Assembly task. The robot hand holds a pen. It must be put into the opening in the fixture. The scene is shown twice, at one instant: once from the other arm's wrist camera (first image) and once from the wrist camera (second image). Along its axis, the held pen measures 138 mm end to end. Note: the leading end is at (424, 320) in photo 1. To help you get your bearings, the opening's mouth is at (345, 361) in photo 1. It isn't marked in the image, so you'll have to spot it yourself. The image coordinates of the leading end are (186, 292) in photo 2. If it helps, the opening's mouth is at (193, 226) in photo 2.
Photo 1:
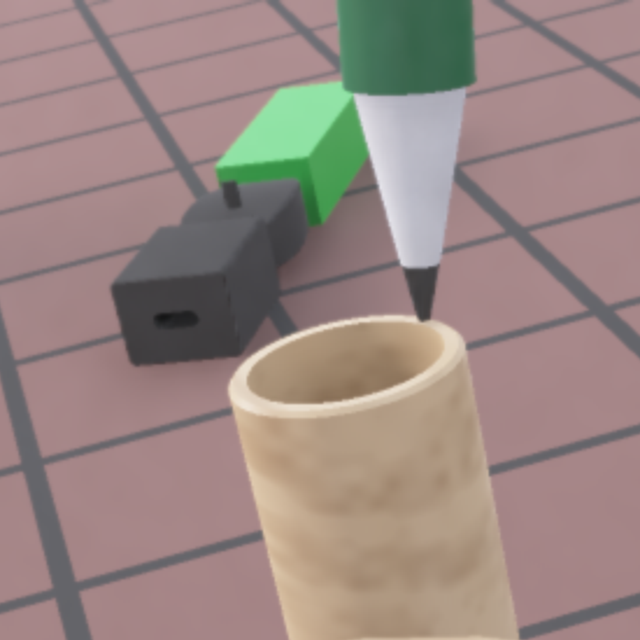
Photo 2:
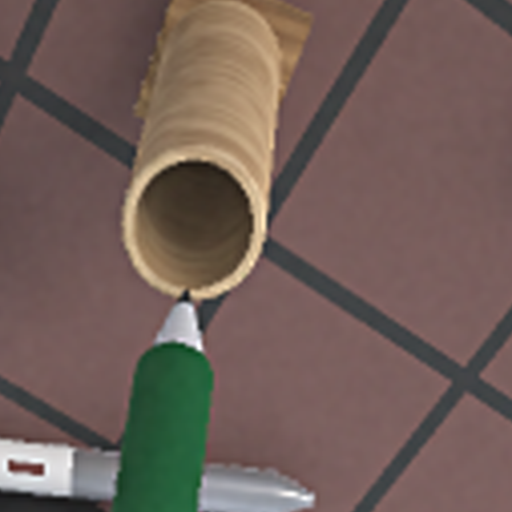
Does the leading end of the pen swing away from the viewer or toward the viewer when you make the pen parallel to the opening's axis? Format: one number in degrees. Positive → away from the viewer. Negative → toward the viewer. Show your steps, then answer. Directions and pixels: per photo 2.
If it were straight, the pen would be seen about 23° from end-on
It's seen about 32° from end-on
Its rear end leans 32 - 23 = 9° away from the viewer, so its leading end points toward the viewer
=> 9
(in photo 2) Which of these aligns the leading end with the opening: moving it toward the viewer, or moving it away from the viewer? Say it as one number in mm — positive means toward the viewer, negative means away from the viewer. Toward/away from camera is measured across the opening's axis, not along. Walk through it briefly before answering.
Photo 2: leading end at (186, 292), opening at (193, 226)
Photo 1: leading end at (424, 320), opening at (345, 361)
Let g be the gap along the axis, d the offset away from photo 2's camera, and s the offset to the right in photo 2
s ≈ 0.5 mm
In photo 2 it looks 7.3 mm out along the axis: 0.36 g + 0.93 d = 7.3
In photo 1 it looks 1.8 mm out along the axis: 0.93 g + 0.18 d + 0.31 s = 1.8
Solving: g = 0.3 mm, d = 7.7 mm
=> 7.7
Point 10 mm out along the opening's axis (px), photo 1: (317, 232)
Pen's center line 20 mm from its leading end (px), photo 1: (407, 48)
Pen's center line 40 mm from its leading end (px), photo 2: (155, 502)
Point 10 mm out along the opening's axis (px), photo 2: (187, 260)
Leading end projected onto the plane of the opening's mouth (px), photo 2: (186, 292)
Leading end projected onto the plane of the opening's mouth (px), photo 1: (424, 322)
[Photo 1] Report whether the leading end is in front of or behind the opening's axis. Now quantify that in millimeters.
Behind, 4.5 mm
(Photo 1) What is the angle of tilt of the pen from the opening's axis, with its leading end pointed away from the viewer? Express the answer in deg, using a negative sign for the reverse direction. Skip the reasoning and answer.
-6
